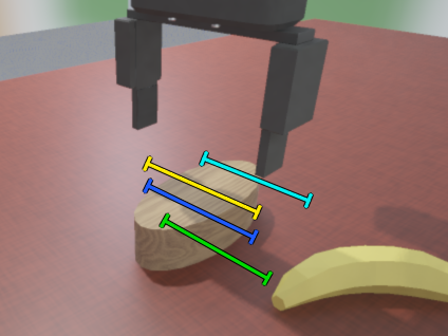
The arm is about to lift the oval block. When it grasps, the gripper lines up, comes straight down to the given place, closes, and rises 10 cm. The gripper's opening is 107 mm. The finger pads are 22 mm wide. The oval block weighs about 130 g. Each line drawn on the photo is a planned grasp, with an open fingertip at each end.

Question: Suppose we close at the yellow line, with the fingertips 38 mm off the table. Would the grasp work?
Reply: No.
